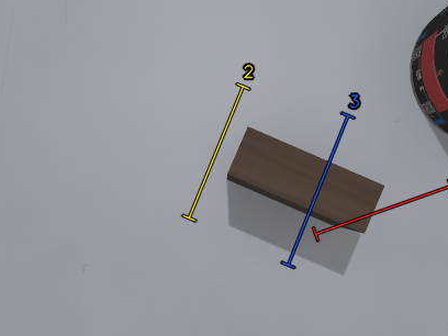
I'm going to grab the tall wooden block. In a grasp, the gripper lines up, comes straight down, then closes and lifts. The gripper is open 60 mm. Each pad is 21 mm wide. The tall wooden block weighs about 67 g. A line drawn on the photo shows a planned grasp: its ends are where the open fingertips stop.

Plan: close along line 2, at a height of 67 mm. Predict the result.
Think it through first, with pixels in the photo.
Open fingertips: (189, 218) and (243, 86)
Way in: clear.
The fingers overlap it by 33 mm from their tips.
Width at the pads: 18 mm
Once gripped, the pads press on it head-on.
Weight: about 67 g
Center of mass: (294, 182), 28 mm horizontally from the middle of where it's gripped
The pads can hold that.
Answer: It's held firmly, and lifts cleanly.
